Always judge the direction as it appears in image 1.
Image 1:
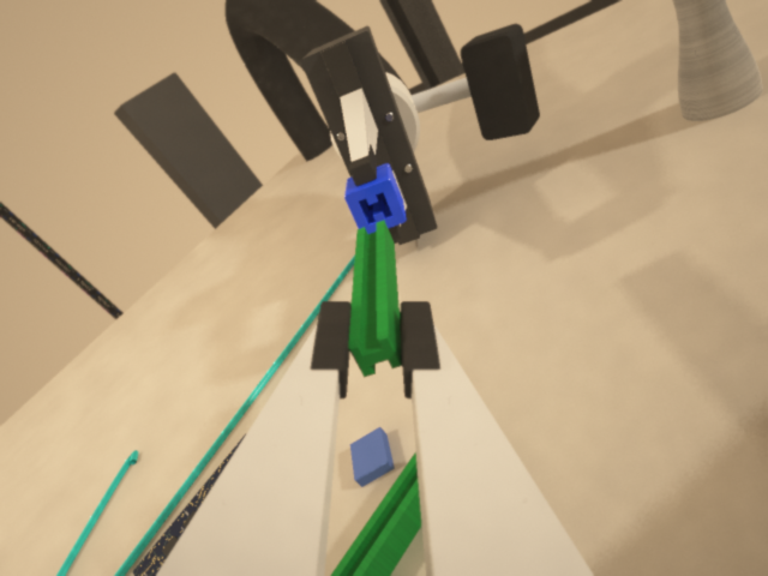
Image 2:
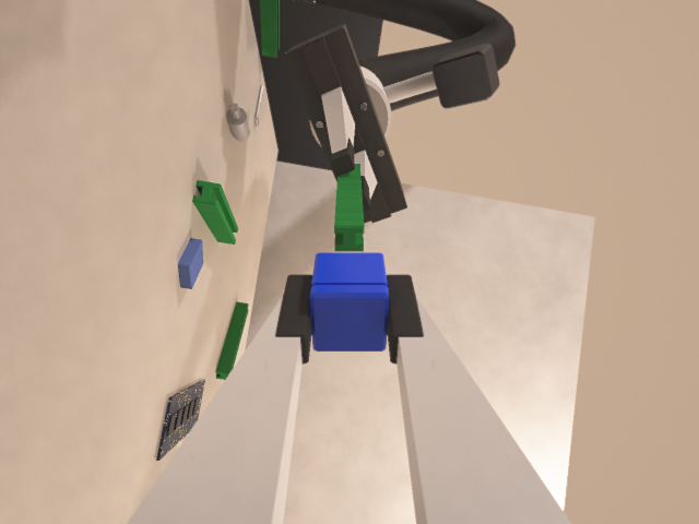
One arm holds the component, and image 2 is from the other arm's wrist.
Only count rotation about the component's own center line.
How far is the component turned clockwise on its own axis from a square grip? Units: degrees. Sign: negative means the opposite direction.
-21.6

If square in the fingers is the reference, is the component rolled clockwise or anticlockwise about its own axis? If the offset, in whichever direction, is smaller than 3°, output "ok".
anticlockwise
